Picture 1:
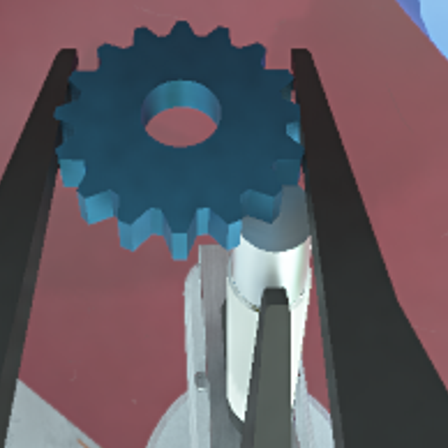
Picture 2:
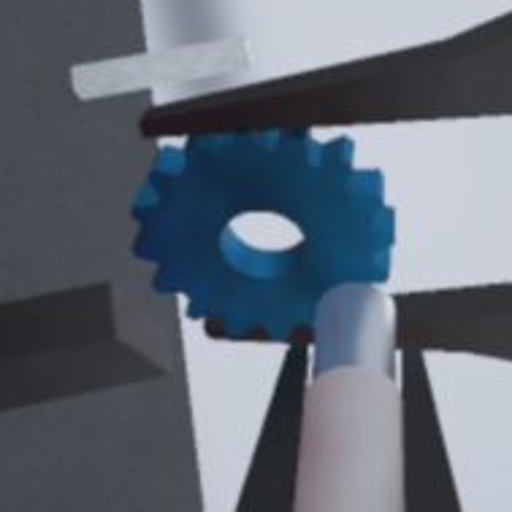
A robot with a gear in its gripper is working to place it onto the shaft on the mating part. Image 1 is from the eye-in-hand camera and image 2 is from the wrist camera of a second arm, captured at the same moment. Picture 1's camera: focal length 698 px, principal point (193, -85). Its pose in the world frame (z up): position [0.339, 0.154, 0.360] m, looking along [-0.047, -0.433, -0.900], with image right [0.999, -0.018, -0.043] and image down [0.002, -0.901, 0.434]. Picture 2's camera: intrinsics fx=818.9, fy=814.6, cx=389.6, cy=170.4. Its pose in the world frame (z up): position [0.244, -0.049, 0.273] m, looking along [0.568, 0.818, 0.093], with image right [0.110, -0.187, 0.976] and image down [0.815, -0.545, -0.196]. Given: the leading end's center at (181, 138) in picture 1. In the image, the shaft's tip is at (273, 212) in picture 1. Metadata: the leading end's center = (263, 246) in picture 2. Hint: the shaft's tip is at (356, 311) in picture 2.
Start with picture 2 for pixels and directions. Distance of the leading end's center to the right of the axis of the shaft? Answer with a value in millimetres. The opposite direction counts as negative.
-17
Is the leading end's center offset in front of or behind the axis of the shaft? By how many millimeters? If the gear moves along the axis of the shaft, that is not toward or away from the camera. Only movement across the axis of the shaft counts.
13 mm in front
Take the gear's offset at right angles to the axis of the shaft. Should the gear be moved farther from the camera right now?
Yes
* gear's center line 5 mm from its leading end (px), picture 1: (180, 121)
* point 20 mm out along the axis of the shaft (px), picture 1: (278, 138)
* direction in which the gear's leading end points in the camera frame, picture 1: [0.00, 0.80, 0.60]
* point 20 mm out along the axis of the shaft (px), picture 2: (358, 239)
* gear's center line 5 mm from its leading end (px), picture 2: (267, 228)
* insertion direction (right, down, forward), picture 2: [0.01, 0.57, -0.82]
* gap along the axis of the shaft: 1 mm
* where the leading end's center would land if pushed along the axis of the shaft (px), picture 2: (262, 249)
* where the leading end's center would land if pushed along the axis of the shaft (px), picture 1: (181, 141)
